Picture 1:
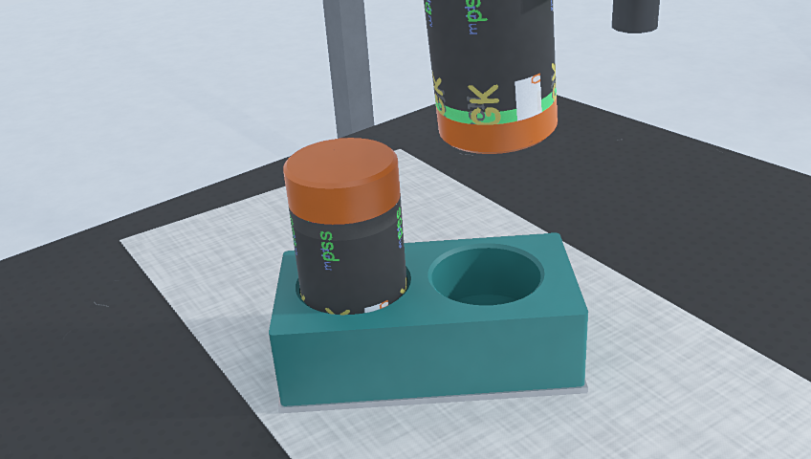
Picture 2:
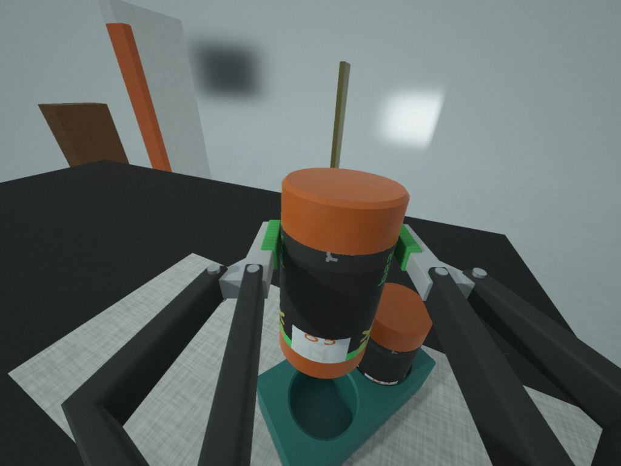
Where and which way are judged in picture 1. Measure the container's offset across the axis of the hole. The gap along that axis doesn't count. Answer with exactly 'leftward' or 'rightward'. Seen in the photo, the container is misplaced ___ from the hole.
rightward

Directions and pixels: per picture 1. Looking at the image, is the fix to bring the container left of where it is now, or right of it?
The fix is to bring it left.

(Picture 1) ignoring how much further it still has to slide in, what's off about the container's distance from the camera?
it's too close

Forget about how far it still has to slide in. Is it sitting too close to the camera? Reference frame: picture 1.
Yes

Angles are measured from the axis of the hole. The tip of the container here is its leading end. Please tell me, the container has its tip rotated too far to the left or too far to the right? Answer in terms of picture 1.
Too far to the right.

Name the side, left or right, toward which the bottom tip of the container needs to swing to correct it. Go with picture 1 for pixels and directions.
left

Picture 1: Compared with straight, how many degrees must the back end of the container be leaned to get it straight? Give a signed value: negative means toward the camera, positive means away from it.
+3°

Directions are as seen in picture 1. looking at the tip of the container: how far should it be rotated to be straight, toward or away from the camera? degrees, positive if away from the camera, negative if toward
-3°
